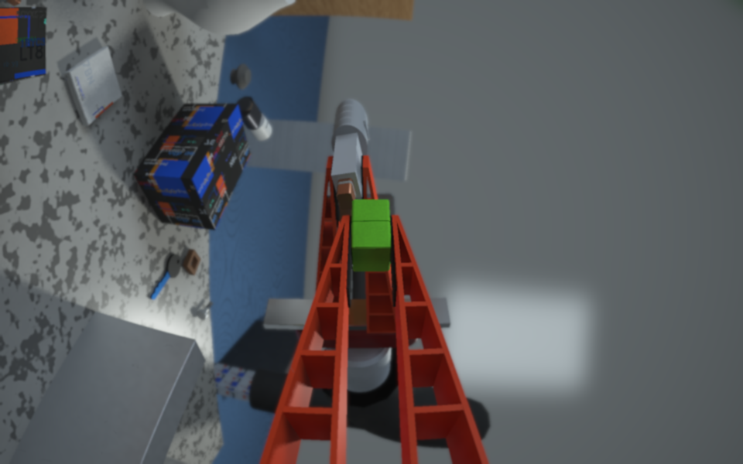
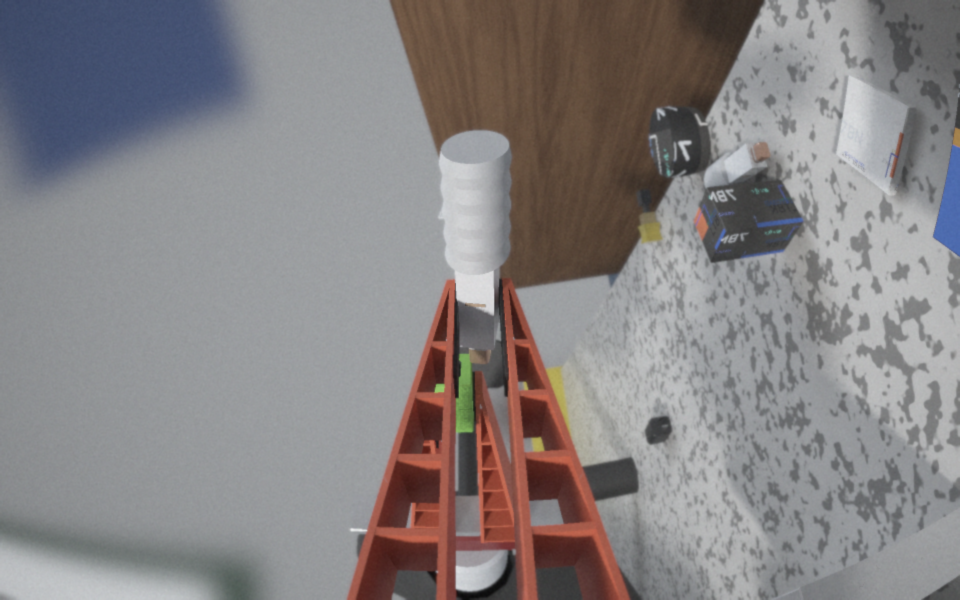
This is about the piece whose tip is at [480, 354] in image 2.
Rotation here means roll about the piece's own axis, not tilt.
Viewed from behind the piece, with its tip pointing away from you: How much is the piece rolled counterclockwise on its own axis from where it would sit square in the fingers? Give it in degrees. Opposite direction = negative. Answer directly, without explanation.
-9
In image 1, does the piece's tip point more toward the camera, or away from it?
toward
